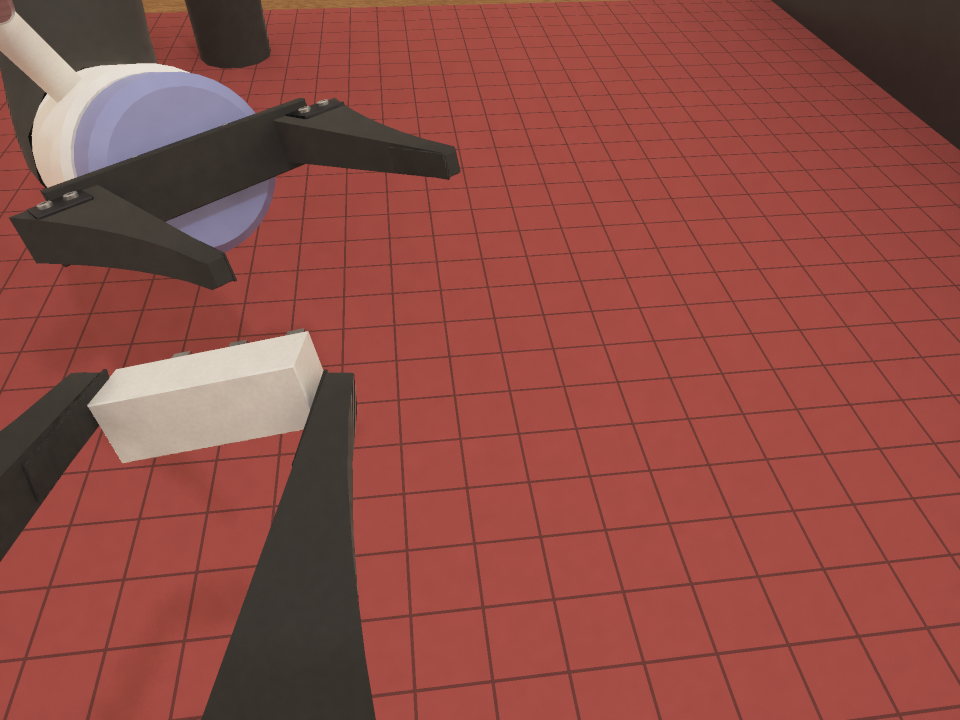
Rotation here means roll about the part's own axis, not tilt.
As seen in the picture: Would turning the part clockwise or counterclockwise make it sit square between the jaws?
clockwise
